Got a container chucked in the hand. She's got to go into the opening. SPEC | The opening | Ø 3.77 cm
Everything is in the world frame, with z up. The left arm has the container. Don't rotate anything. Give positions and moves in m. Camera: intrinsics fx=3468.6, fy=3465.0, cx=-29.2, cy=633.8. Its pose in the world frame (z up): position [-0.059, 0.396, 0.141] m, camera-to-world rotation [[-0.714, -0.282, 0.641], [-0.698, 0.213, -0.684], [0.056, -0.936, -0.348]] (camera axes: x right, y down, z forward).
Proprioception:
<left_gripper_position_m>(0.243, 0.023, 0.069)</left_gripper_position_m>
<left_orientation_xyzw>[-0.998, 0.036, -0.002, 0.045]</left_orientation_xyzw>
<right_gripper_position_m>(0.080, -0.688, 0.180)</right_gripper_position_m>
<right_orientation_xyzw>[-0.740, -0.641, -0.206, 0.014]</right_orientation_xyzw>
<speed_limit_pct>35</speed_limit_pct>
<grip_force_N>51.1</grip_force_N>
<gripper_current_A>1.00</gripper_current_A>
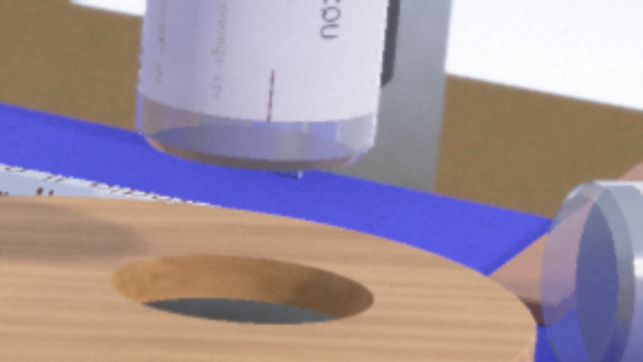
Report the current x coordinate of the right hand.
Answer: 0.080
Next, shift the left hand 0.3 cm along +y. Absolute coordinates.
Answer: (0.243, 0.026, 0.069)
